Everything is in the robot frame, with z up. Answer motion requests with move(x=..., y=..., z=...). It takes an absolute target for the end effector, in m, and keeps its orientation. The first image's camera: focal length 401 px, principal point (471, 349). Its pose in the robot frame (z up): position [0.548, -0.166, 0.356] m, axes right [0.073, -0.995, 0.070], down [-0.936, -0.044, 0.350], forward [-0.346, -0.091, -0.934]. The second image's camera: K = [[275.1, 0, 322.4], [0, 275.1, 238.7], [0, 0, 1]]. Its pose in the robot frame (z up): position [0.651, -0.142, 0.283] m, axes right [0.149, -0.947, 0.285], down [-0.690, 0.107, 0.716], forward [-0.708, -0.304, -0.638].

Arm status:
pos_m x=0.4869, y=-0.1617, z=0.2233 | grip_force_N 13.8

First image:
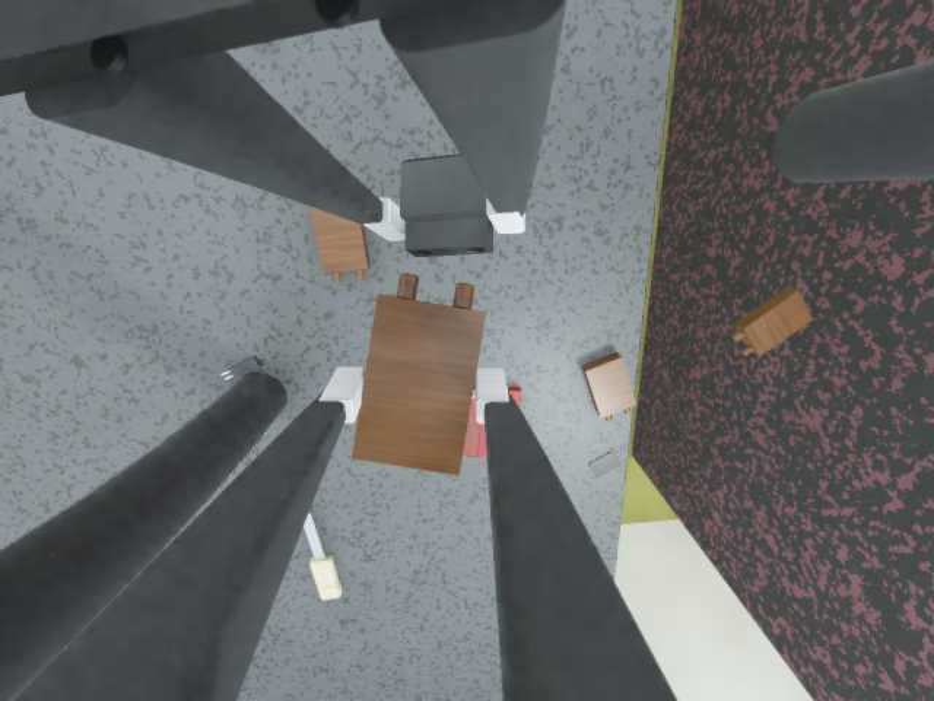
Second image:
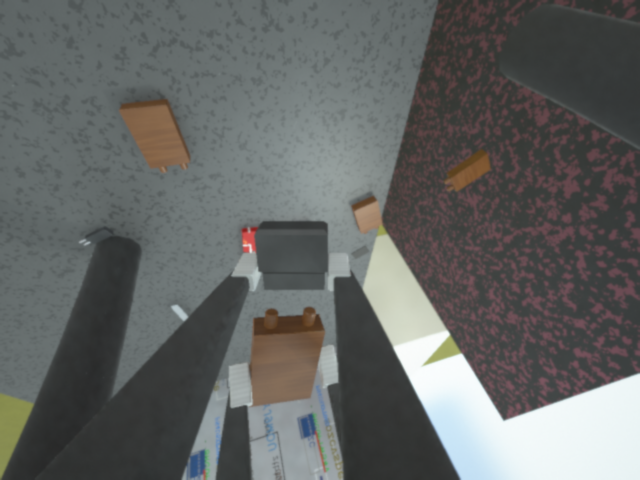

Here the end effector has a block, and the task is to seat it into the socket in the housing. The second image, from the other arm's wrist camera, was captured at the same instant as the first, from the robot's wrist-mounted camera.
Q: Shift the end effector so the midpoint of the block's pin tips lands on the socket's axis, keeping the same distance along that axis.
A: move(x=0.4847, y=-0.1660, z=0.2172)
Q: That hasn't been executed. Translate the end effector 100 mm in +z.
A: move(x=0.4869, y=-0.1617, z=0.3233)
